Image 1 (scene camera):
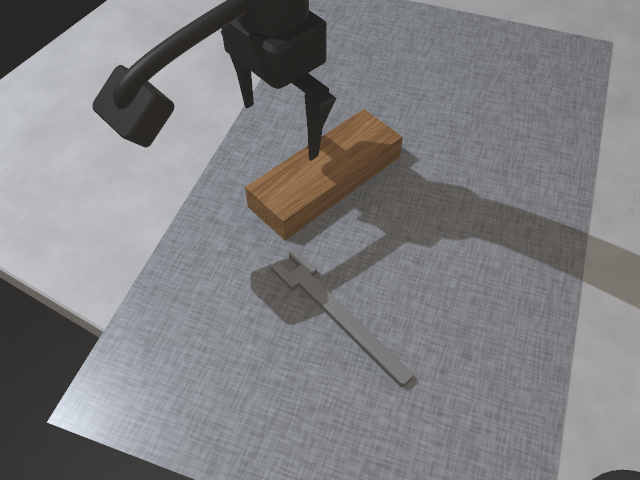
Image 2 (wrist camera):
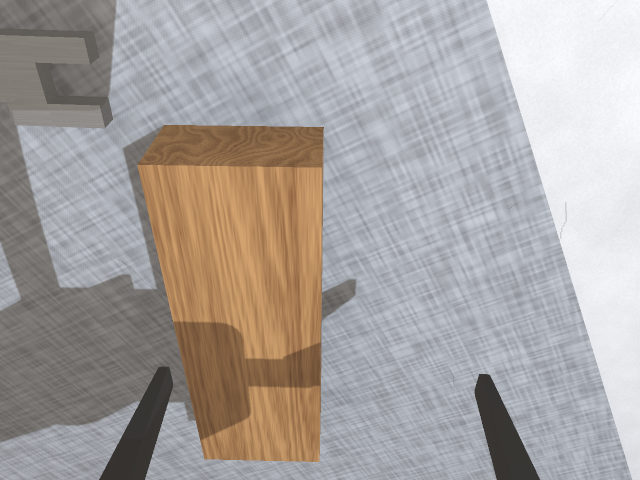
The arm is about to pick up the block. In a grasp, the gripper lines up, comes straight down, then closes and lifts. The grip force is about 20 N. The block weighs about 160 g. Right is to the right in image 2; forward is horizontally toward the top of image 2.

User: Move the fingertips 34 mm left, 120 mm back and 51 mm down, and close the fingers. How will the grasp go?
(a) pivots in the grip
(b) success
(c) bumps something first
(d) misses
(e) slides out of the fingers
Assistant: d

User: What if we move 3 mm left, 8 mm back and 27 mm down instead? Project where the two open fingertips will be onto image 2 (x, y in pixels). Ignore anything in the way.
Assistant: (185, 326) and (445, 332)

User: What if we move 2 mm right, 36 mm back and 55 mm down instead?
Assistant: (225, 326) and (436, 331)
